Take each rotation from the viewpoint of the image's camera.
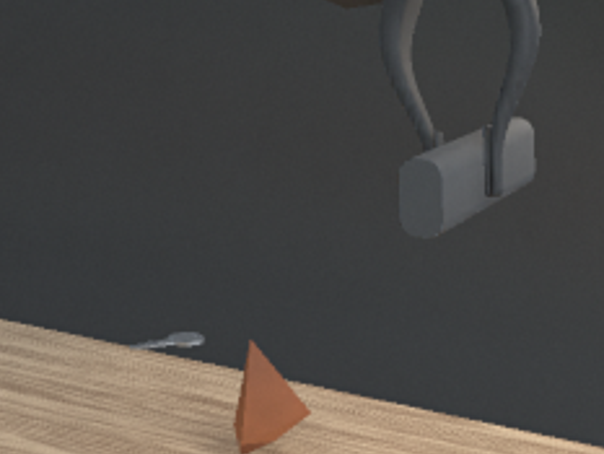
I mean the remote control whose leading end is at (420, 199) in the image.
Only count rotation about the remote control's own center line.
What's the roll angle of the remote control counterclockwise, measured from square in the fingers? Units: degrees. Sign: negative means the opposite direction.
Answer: -9
